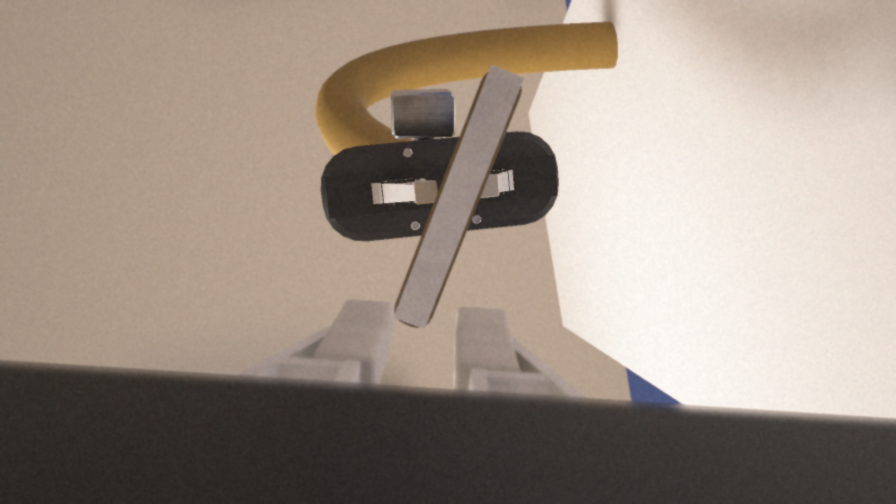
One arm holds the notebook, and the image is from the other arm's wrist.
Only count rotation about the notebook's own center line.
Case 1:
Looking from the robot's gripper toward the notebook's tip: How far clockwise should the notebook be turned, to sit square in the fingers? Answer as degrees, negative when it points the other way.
27
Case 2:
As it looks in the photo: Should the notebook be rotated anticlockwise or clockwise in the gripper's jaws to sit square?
Anticlockwise
